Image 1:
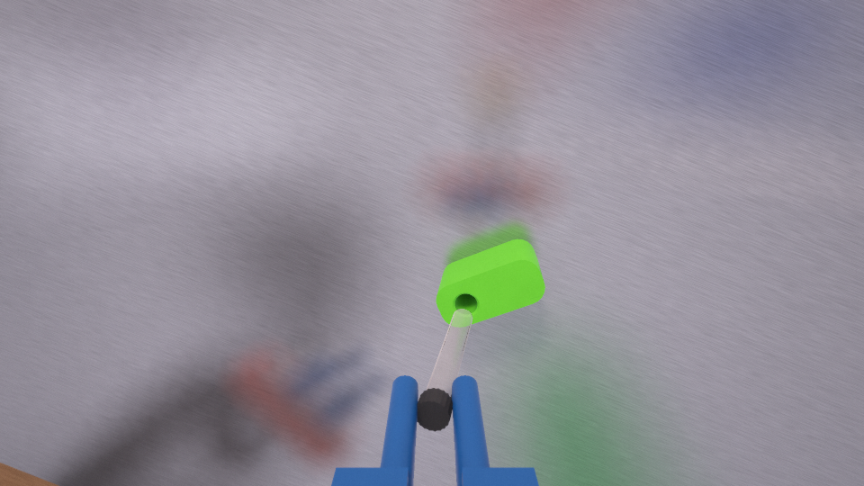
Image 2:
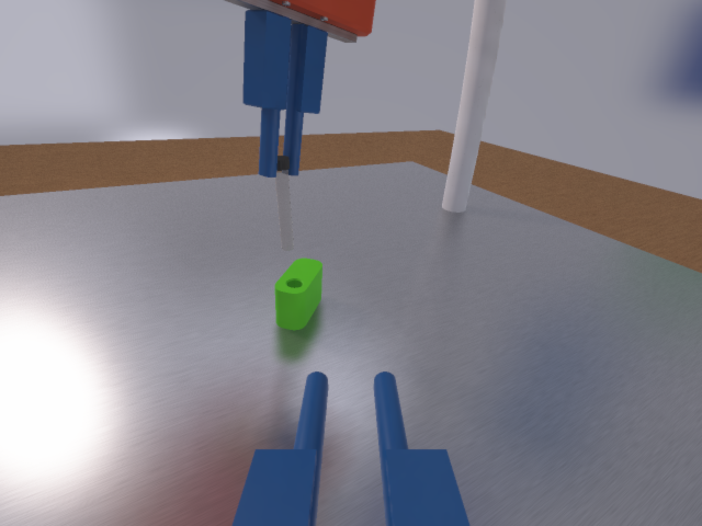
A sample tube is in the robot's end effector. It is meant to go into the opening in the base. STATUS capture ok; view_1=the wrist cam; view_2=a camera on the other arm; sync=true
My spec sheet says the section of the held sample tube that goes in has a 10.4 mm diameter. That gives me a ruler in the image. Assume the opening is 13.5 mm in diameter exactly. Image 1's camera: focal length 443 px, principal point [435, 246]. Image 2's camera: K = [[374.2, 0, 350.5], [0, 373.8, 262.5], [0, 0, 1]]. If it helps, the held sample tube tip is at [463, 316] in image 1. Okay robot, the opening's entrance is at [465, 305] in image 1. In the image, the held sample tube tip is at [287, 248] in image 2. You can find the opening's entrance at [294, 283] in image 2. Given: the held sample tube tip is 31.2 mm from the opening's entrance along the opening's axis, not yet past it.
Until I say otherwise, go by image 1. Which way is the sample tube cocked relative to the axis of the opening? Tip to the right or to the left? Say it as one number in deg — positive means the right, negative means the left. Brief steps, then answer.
Tip at [463, 316]
50 mm back along its center line: [445, 371]
If it were straight, that would be at [455, 372]
The difference has a component of 9.7 px to the left
At about 2.41 px/mm, that's 9.7 / 2.41 = 4.0 mm
Its tail end leans asin(4.0 / 50) = 5° that way, so its tip points to the right
Answer: 5
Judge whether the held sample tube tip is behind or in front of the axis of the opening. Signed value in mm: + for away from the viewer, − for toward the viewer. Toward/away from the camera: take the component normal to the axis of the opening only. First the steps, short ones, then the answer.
Image 1: tip at [463, 316], opening at [465, 305]
Image 2: tip at [287, 248], opening at [294, 283]
Let g be the gap along the axis, d the offset away from image 1's camera, and s the offset to the right in image 1
s ≈ -0.8 mm
In image 1 it looks 6.2 mm out along the axis: 0.44 g + 0.9 d = 6.2
In image 2 it looks 29.7 mm out along the axis: 0.85 g - 0.42 d + 0.33 s = 29.7
Solving: g = 31.1 mm, d = -8.3 mm
Answer: -8.3
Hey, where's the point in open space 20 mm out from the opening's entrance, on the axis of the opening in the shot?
[463, 321]
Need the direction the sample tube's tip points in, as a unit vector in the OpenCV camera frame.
[0.20, -0.31, 0.93]
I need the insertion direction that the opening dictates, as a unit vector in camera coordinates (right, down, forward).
[0.12, -0.32, 0.94]
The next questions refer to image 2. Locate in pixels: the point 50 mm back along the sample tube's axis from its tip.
[283, 193]
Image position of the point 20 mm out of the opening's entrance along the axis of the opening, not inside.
[294, 263]
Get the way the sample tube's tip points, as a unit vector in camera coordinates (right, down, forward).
[-0.02, 0.84, 0.54]
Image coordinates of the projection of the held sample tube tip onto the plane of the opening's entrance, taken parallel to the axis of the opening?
[288, 279]
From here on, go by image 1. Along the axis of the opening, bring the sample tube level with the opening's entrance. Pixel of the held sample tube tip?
[466, 292]
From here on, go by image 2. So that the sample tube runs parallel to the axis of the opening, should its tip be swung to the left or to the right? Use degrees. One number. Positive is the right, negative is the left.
-3
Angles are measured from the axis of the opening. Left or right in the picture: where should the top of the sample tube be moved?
Right
